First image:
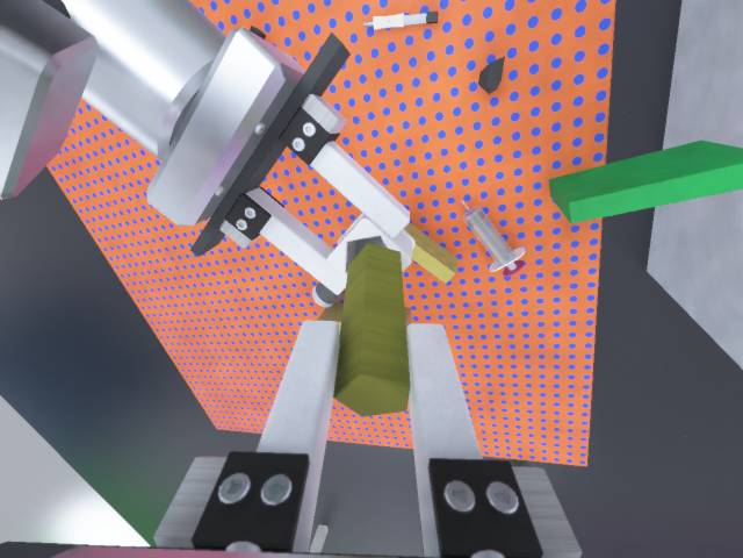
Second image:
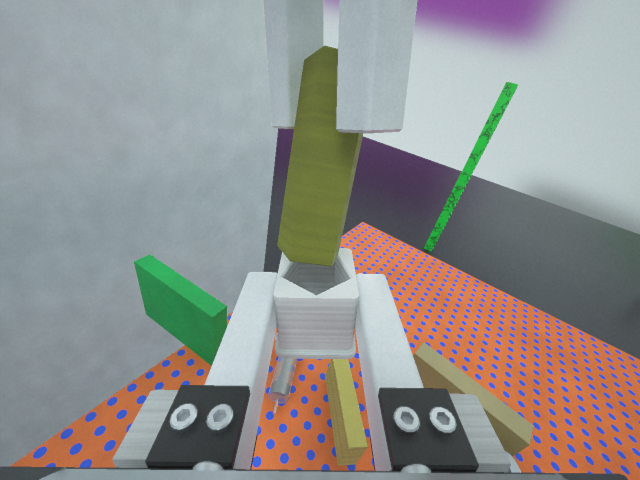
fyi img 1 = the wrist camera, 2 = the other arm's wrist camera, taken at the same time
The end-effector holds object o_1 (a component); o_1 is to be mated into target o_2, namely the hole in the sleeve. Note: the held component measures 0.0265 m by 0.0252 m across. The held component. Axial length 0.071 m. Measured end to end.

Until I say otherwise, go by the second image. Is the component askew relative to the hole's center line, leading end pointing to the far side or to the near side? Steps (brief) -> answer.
If it were straight, the component would be seen about 55° from end-on
It's seen about 71° from end-on
Its back end leans 71 - 55 = 16° to the far side, so its leading end points to the near side
Answer: near side
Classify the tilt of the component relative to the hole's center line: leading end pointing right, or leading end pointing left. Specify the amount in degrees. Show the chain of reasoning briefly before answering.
Leading end at (308, 254)
50 mm back along its center line: (331, 126)
If it were straight, that would be at (308, 125)
The difference has a component of 24.1 px right
At about 2.93 px/mm, that's 24.1 / 2.93 = 8.2 mm
Its back end leans asin(8.2 / 50) = 9° that way, so its leading end points left
Answer: 9° left
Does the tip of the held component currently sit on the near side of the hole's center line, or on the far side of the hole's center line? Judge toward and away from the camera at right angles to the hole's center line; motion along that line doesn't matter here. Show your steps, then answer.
The second image: leading end at (308, 254), hole at (316, 269)
The first image: leading end at (376, 264), hole at (368, 260)
Let g be the gap along the axis, d the offset away from the second image's camera, and s the offset to the right in the second image
s ≈ -3.4 mm
In the second image it looks 6.2 mm out along the axis: 0.79 g + 0.62 d + 0.01 s = 6.2
In the first image it looks 4.5 mm across the axis (right is positive): 0.95 d - 0.32 s = 4.5
Solving: g = 5.1 mm, d = 3.6 mm
Answer: far side
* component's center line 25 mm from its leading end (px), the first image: (376, 300)
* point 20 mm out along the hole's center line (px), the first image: (362, 275)
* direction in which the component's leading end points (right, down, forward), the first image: [0.02, -0.66, 0.75]
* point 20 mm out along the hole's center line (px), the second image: (317, 227)
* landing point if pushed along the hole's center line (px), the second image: (308, 264)
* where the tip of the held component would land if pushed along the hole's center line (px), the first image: (378, 260)
